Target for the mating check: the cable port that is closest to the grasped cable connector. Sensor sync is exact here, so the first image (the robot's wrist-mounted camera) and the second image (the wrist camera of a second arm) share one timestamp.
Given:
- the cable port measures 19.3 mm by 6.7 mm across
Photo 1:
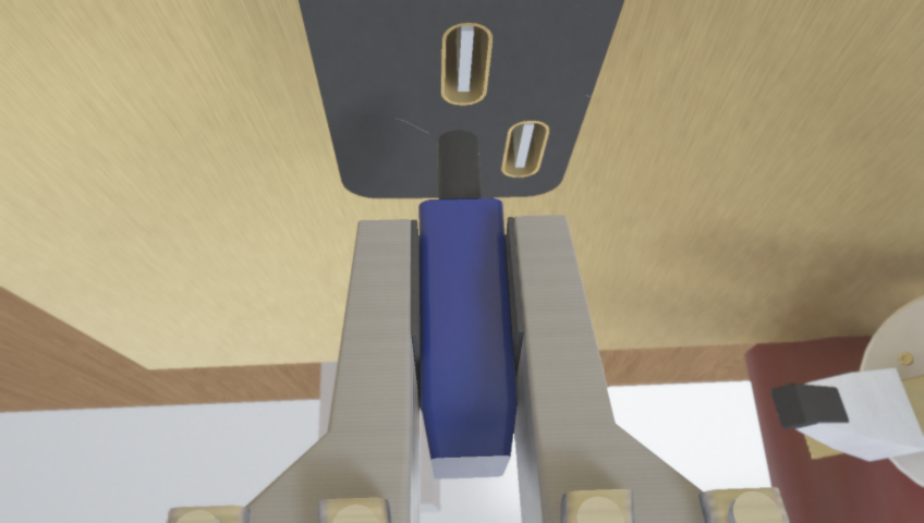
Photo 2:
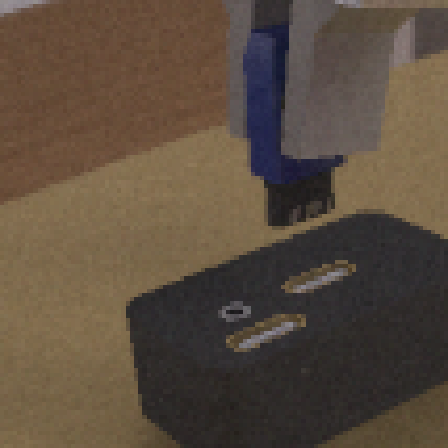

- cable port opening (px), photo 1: [465, 67]
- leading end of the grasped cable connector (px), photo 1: [457, 164]
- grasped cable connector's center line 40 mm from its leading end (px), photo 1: [467, 417]
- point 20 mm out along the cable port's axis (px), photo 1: [470, 172]
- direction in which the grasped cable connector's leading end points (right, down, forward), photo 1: [-0.03, -0.90, 0.43]
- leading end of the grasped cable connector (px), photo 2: [301, 216]
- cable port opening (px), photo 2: [319, 277]
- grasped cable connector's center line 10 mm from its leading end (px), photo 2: [299, 177]
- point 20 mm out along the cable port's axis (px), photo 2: [314, 202]
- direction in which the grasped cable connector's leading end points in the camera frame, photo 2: [0.04, 0.84, 0.54]
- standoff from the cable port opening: 17 mm
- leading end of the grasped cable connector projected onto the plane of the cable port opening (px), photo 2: [305, 278]
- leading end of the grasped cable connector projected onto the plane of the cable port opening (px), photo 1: [454, 78]
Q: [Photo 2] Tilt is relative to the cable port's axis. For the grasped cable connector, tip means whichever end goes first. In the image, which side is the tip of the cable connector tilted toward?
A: Left
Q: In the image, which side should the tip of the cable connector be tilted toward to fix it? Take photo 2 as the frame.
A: Right
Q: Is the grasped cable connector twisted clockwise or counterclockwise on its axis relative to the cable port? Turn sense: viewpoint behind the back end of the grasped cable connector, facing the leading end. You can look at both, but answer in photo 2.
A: counterclockwise
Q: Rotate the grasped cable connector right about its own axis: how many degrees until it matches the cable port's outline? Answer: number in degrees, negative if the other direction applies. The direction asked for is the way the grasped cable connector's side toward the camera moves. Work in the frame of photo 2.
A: -2
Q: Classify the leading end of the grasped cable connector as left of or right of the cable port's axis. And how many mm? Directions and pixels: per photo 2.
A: left, 3 mm
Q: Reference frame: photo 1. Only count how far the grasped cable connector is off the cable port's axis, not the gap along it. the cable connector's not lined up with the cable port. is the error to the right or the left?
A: to the left
